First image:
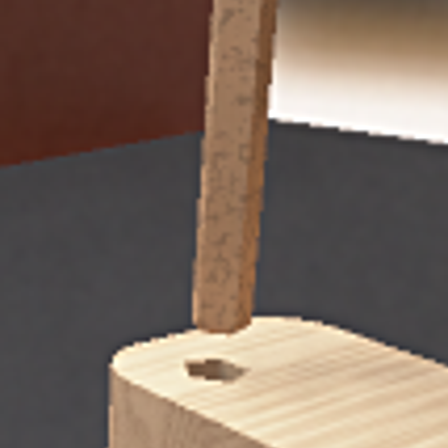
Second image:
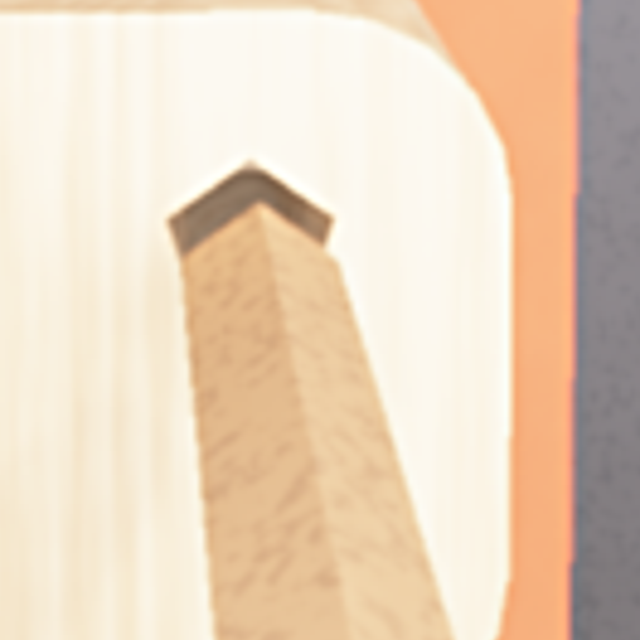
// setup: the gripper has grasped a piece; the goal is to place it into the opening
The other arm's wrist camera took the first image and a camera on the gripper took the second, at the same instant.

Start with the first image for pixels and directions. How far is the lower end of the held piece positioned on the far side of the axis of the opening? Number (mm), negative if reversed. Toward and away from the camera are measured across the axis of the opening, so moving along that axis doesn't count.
0.4
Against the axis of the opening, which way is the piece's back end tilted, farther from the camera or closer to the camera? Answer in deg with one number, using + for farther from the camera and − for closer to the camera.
0
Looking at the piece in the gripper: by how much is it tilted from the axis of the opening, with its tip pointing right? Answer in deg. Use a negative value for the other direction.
0
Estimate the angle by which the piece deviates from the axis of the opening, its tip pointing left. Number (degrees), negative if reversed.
0
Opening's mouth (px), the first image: [215, 370]
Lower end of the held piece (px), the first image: [219, 327]
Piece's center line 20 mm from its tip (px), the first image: [229, 196]
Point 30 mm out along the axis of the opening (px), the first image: [229, 174]
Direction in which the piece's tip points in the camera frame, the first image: [-0.05, 0.96, 0.27]
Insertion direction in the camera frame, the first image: [-0.05, 0.96, 0.27]
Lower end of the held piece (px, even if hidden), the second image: [258, 282]
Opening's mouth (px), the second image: [250, 245]
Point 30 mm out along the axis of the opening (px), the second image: [280, 404]
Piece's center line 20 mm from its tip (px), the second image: [279, 391]
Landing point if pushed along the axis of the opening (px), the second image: [253, 252]
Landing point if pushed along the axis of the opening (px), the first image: [216, 369]
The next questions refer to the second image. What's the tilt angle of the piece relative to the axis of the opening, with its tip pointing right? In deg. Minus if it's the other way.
0
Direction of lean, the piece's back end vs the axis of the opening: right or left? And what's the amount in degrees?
0 degrees
